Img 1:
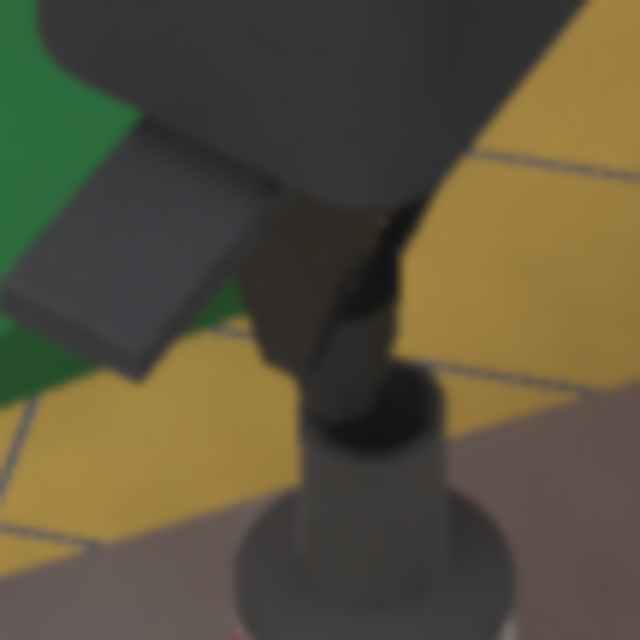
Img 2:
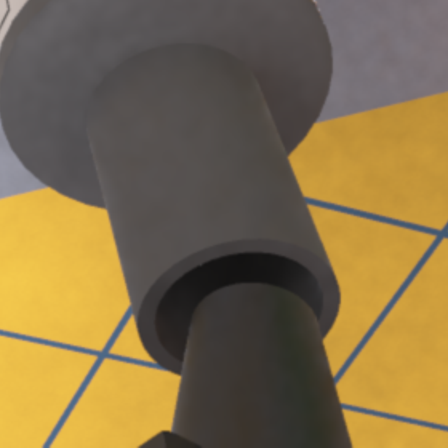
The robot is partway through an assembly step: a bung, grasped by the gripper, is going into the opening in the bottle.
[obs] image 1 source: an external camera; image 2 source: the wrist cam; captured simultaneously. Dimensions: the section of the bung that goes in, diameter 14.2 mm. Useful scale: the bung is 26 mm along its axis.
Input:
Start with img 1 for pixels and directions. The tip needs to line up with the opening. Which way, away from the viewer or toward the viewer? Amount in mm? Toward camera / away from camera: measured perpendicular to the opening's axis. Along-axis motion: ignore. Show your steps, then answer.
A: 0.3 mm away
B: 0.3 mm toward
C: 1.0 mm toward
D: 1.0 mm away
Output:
Img 1: tip at (339, 382), opening at (372, 406)
Img 2: tip at (254, 328), opening at (238, 313)
Let g be the gap along the axis, d the offset away from img 1's camera, and s the offset to the right in img 1
s ≈ -3.9 mm
In img 1 it looks 2.9 mm out along the axis: 0.68 g + 0.74 d = 2.9
In img 2 it looks 0.8 mm across the axis (right is positive): 0.9 d - 0.43 s = 0.8
Solving: g = 5.3 mm, d = -1.0 mm
So: D
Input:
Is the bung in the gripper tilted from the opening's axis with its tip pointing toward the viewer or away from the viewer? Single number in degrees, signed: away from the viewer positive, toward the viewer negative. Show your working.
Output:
If it were straight, the bung would be seen about 43° from end-on
It's seen about 30° from end-on
Its tail end leans 43 - 30 = 13° toward the viewer, so its tip points away from the viewer
So: 13
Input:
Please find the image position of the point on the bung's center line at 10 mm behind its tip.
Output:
(339, 339)
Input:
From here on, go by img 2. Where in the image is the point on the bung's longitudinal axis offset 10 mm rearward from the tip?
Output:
(258, 422)
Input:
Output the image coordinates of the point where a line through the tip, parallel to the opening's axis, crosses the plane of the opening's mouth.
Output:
(238, 281)
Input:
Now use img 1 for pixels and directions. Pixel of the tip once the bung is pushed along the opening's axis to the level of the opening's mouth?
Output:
(340, 412)
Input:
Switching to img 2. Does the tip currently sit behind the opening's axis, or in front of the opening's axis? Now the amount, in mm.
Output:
3.9 mm in front
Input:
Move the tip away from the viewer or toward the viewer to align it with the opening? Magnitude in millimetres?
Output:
3.9 mm away
